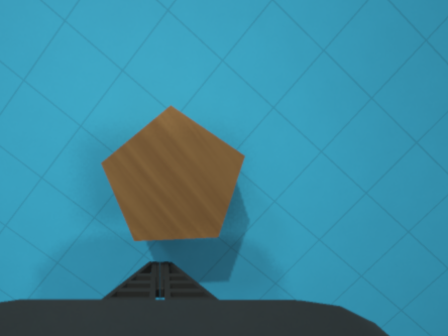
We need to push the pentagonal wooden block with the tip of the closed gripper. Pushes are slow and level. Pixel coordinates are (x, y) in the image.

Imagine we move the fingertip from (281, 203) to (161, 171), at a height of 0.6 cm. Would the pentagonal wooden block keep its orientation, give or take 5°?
Yes
